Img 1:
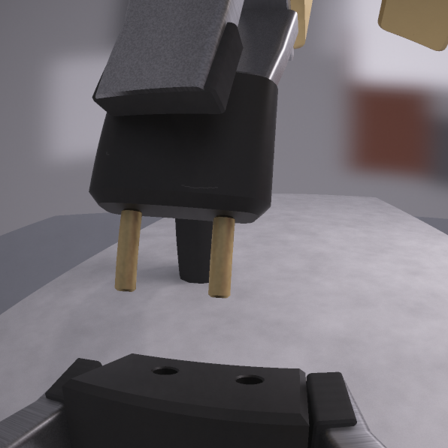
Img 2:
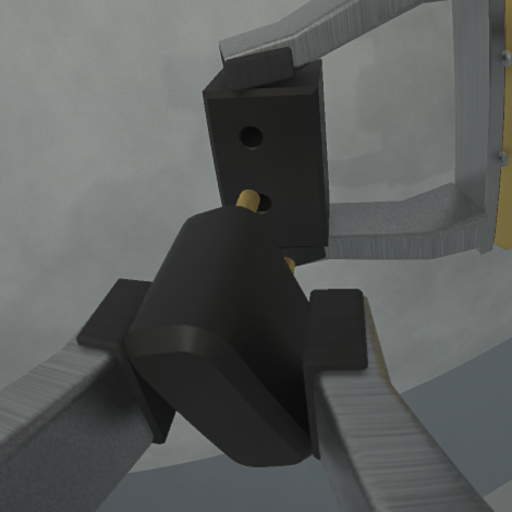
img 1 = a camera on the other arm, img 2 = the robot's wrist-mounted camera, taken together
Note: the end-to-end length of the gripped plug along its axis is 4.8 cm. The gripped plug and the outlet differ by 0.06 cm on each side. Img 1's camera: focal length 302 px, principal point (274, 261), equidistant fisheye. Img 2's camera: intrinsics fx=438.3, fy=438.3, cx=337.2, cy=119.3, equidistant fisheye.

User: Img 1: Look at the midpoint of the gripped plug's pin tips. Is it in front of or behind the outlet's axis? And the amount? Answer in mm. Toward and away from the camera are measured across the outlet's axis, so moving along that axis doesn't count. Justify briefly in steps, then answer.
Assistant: Img 1: tip at (171, 294), outlet at (205, 375)
Img 2: tip at (268, 231), outlet at (255, 172)
Let g be the gap along the axis, d the offset away from img 1's camera, and s the offset to the right in img 1
s ≈ -7.0 mm
In img 1 it looks 15.6 mm out along the axis: 0.95 g + 0.32 d + 0.02 s = 15.6
In img 2 it looks 6.9 mm across the axis (right is positive): -0.72 d - 0.69 s = 6.9
Solving: g = 17.5 mm, d = -2.9 mm
So: in front, 2.9 mm
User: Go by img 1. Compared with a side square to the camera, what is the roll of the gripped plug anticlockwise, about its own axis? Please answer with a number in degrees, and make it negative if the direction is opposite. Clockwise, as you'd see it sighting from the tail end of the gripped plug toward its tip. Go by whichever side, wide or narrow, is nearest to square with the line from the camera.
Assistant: -6
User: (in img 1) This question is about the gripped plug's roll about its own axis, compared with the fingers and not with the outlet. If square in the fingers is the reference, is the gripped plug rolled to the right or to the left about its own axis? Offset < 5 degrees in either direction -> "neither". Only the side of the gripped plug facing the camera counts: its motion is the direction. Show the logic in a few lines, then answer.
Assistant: Across its tip, its midline runs from (115, 290) to (229, 297)
Square in the fingers, that would run from (123, 289) to (228, 299)
So it's rolled about 19° to the right
So: right
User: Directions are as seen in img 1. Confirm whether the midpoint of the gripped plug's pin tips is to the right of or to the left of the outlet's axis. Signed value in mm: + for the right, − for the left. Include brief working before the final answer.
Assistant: Tip at (171, 294), outlet at (205, 375)
Gap along the axis ≈ 17.5 mm
Pushed straight in, it lands at (172, 379)
Its miss has a component of 33.2 px to the left
Scale that way ≈ 4.75 px/mm
Offset = 33.2 / 4.75 = 7.0 mm
So: -7.0
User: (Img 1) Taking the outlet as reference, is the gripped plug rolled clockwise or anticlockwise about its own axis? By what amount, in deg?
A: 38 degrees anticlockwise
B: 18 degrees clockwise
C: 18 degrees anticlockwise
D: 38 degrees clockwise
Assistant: C
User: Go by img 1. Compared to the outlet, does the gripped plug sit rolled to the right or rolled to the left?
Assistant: right
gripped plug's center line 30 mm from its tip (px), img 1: (186, 149)
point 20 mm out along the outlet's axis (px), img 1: (205, 282)
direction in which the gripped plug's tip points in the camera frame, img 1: [-0.06, 1.00, -0.06]
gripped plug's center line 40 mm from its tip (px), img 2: (233, 379)
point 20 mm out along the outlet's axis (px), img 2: (240, 217)
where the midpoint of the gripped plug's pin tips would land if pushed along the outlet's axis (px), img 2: (277, 190)
